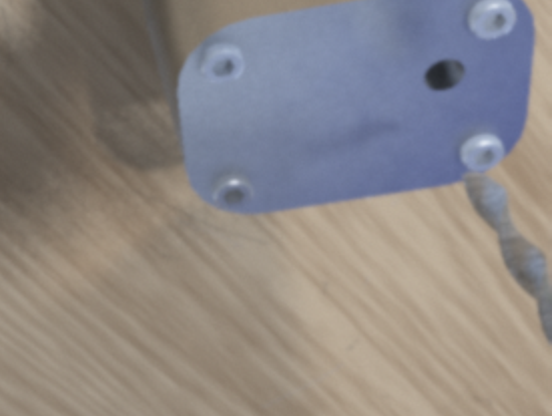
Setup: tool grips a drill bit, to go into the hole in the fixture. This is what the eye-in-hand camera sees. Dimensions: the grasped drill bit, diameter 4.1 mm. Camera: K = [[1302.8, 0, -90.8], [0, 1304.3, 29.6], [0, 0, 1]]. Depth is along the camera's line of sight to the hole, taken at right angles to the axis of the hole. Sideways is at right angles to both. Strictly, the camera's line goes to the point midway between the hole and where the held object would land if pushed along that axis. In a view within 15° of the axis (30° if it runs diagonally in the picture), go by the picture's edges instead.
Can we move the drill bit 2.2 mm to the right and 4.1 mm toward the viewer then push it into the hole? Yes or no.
Yes. It's already straight, so go ahead.
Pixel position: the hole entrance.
[444, 75]
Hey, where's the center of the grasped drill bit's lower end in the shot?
[478, 178]
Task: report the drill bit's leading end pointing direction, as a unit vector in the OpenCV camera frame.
[-0.02, -0.56, 0.83]
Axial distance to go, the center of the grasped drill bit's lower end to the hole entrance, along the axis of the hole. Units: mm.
13.4 mm
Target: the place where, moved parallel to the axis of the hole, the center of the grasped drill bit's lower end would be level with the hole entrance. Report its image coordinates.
[438, 104]
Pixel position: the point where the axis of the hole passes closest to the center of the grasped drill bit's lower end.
[484, 149]
